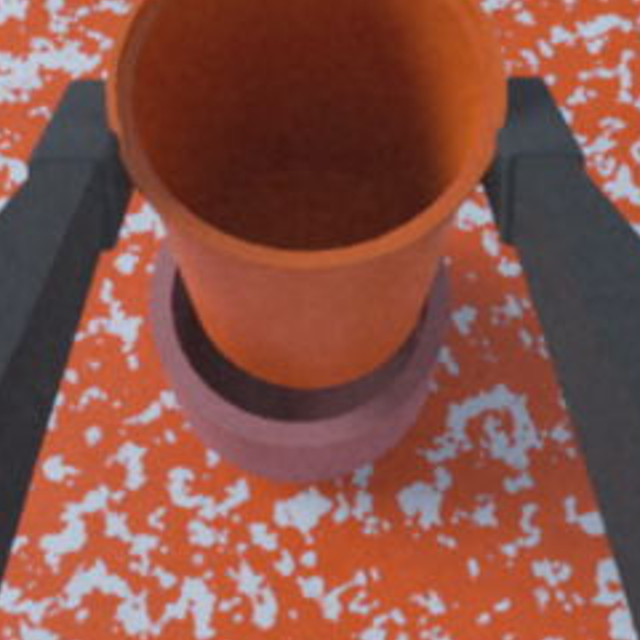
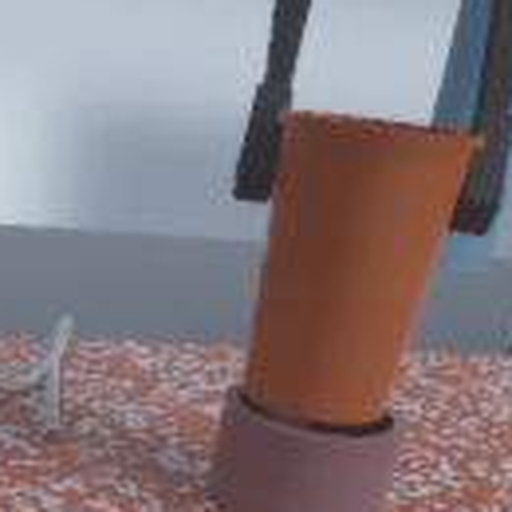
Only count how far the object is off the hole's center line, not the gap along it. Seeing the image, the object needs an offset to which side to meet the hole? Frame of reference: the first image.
The left

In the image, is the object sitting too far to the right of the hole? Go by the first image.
Yes

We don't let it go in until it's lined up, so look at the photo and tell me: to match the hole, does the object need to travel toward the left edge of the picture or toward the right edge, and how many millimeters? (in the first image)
Toward the left edge, 1.6 mm

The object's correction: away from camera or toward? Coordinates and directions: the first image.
Toward the camera.

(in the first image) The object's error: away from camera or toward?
Away from the camera.

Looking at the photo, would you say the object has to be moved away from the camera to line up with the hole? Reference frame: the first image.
No
